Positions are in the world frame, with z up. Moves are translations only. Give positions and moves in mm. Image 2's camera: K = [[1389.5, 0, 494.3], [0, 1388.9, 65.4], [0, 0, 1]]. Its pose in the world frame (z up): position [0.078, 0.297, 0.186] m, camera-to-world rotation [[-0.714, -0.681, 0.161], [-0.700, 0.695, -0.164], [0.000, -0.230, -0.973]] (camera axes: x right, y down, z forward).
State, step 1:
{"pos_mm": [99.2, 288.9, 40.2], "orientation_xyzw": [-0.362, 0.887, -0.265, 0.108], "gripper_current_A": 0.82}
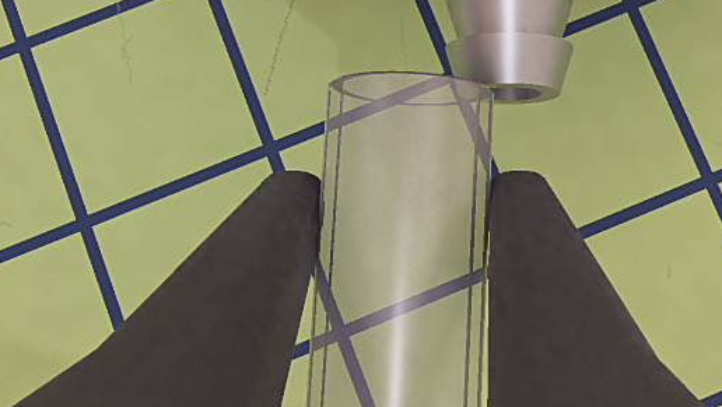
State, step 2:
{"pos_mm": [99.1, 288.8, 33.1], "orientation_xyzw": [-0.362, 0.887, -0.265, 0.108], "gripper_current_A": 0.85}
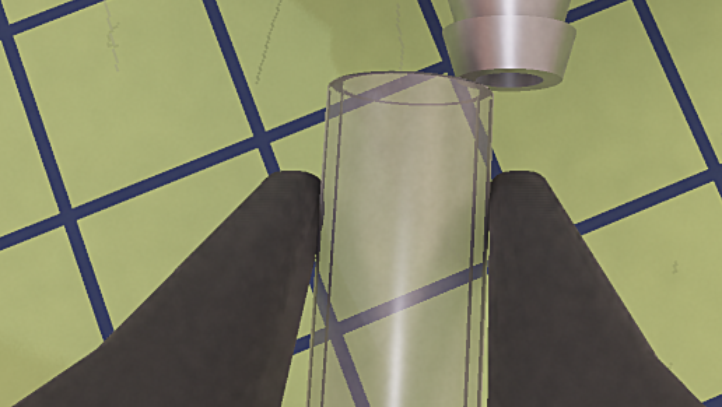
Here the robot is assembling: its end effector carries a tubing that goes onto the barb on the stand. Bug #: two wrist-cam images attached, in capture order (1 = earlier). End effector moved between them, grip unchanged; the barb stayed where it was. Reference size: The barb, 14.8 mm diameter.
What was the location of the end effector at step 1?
[99.2, 288.9, 40.2]
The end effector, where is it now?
[99.1, 288.8, 33.1]
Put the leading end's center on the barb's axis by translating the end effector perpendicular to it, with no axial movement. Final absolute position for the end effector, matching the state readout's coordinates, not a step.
[91.4, 281.2, 34.1]
